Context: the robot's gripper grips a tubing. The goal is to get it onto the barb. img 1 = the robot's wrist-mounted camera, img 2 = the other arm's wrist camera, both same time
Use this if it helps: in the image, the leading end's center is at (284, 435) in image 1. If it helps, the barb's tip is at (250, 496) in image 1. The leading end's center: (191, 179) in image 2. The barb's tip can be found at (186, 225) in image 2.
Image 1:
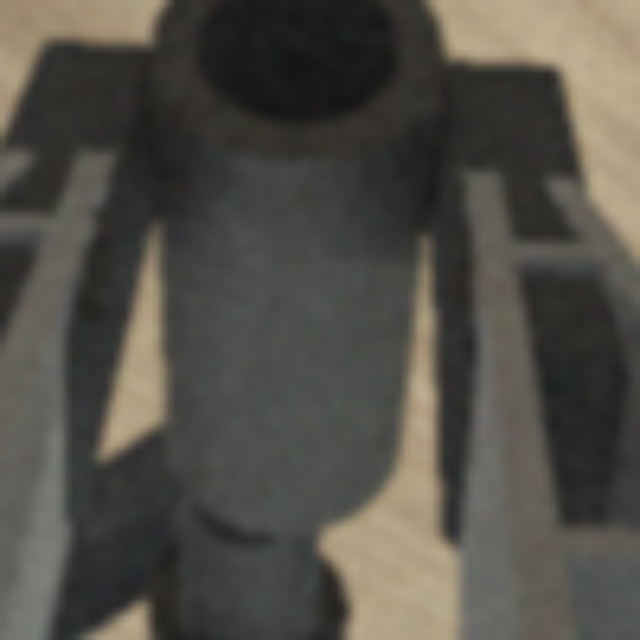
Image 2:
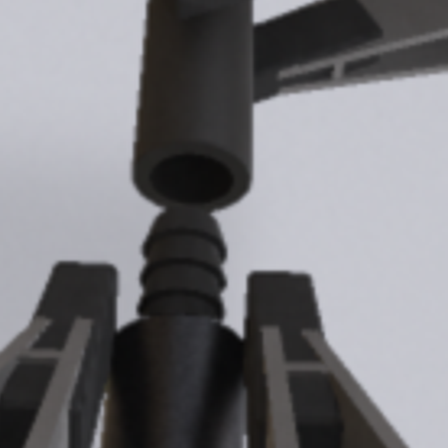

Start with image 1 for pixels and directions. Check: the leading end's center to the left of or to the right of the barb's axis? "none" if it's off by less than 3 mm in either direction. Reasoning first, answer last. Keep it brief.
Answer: Leading end at (284, 435), barb at (250, 496)
Gap along the axis ≈ 9.3 mm
Pushed straight on, it lands at (281, 502)
Its miss has a component of 30.8 px right
Scale that way ≈ 13.6 px/mm
Offset = 30.8 / 13.6 = 2.3 mm
=> none

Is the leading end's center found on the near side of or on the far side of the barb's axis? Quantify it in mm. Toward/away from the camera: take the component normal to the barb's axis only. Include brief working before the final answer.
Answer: Image 1: leading end at (284, 435), barb at (250, 496)
Image 2: leading end at (191, 179), barb at (186, 225)
Let g be the gap along the axis, d the offset away from image 1's camera, and s the offset to the right in image 1
s ≈ 2.3 mm
In image 1 it looks 4.3 mm out along the axis: 0.51 g + 0.86 d - 0.01 s = 4.3
In image 2 it looks 6.3 mm out along the axis: 0.82 g + 0.01 d - 0.57 s = 6.3
Solving: g = 9.3 mm, d = -0.5 mm
=> Near side, 0.5 mm

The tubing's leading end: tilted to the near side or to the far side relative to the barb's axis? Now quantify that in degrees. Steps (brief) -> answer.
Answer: If it were straight, the tubing would be seen about 32° from end-on
It's seen about 32° from end-on
Its rear end leans 32 - 32 = 0°
=> 0 degrees

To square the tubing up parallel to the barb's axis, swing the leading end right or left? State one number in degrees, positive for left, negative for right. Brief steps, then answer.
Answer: Leading end at (284, 435)
30 mm back along its center line: (294, 164)
If it were straight, that would be at (294, 164)
The difference has a component of 0.2 px left
At about 16.87 px/mm, that's 0.2 / 16.87 = 0.0 mm
Its rear end leans asin(0.0 / 30) = 0° that way
=> 0
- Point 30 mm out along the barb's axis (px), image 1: (254, 252)
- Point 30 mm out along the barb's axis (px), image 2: (194, 59)
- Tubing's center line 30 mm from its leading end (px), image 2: (199, 25)
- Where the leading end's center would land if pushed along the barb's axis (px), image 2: (188, 235)
